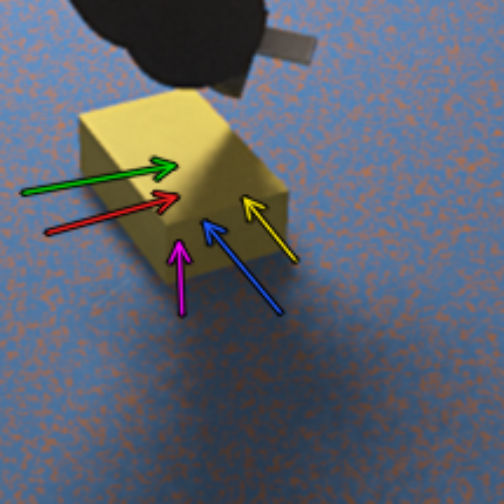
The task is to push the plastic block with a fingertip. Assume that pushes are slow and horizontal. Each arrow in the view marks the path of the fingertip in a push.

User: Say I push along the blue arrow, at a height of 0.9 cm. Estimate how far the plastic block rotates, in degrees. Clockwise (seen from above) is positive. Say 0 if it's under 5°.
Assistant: 0
